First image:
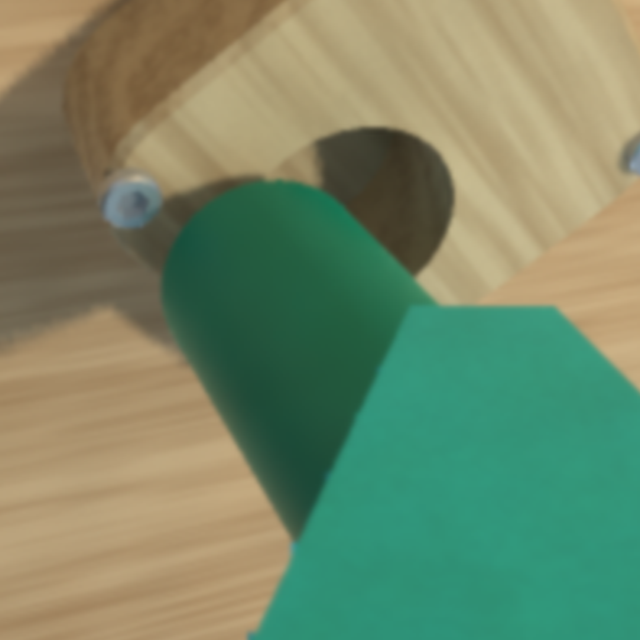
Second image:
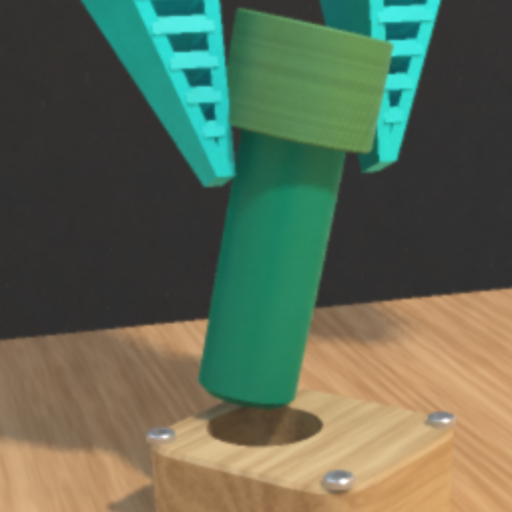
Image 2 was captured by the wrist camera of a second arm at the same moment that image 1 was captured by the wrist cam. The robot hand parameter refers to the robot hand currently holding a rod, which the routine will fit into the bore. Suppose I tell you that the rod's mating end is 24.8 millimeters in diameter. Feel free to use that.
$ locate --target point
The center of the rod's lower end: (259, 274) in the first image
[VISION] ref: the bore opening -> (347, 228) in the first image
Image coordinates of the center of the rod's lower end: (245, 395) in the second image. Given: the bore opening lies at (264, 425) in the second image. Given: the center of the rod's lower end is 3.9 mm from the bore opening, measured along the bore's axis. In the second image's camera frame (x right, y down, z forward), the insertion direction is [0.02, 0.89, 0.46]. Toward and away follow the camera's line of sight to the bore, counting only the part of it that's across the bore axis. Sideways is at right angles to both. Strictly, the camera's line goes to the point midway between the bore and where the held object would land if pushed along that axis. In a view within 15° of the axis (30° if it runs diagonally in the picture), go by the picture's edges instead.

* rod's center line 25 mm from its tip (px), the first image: (337, 375)
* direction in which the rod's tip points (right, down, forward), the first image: [-0.37, -0.49, 0.79]
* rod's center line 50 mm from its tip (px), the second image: (284, 191)
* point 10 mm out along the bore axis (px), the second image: (263, 386)
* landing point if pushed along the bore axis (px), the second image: (246, 410)
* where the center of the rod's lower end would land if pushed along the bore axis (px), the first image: (249, 254)

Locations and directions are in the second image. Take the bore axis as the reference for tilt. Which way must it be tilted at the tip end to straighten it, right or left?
right

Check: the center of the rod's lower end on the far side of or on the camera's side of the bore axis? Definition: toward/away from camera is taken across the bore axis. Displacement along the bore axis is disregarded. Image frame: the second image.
far side

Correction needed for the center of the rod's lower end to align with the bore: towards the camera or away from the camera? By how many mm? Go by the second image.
towards, 11.6 mm

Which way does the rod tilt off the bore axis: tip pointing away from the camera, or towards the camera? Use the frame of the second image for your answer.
towards

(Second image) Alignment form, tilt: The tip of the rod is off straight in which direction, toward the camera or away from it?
The tip is off straight by 4° toward the camera.

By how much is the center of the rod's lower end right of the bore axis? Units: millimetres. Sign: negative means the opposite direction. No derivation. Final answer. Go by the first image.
-11.7

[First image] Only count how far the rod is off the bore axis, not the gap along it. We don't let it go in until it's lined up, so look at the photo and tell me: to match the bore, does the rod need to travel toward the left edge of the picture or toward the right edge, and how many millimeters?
Toward the right edge, 11.7 mm
